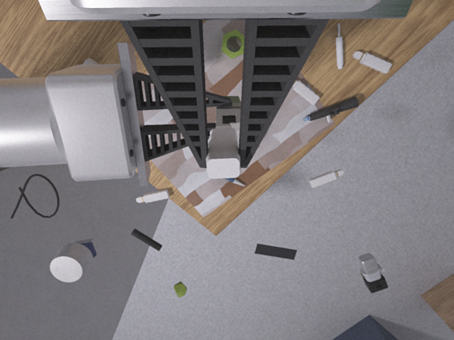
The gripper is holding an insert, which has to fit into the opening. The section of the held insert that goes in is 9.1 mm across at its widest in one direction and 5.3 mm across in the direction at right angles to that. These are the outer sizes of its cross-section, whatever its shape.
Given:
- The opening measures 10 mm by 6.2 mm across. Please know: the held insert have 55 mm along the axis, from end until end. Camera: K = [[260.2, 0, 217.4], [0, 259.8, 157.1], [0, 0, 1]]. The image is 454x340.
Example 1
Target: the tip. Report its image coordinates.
(223, 128)
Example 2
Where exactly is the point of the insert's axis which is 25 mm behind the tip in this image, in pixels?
(223, 143)
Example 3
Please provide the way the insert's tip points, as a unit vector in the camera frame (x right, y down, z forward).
[0.02, -0.42, 0.91]
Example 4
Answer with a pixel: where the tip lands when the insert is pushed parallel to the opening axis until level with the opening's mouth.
(222, 117)
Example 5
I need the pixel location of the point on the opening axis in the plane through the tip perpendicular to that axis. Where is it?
(231, 130)
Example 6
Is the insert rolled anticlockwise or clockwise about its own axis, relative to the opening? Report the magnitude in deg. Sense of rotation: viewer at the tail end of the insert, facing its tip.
Anticlockwise, 3°
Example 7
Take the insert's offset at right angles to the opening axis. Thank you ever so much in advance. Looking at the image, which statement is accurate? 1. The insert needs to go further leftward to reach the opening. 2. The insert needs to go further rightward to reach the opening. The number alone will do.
2
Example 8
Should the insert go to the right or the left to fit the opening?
It should go to the right.
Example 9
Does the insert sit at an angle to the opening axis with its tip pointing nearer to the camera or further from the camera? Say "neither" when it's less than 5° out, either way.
neither
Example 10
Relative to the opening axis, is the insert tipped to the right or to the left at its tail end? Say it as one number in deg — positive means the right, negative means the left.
-1
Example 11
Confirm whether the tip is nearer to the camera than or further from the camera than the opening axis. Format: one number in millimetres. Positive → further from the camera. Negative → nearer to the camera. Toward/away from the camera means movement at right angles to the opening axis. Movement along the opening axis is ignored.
-2.1
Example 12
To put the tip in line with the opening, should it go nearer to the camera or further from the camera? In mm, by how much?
Further, 2.1 mm
